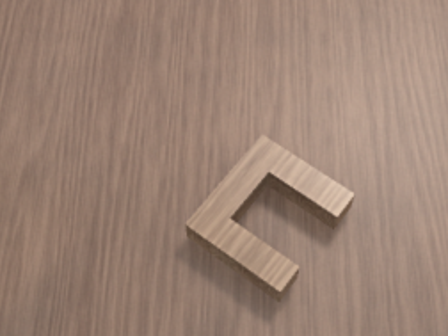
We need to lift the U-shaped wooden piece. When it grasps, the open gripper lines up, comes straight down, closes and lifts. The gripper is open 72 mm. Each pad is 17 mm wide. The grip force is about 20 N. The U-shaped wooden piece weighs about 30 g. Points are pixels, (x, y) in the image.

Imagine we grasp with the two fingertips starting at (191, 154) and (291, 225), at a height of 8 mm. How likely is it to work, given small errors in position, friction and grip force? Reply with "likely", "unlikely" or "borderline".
likely
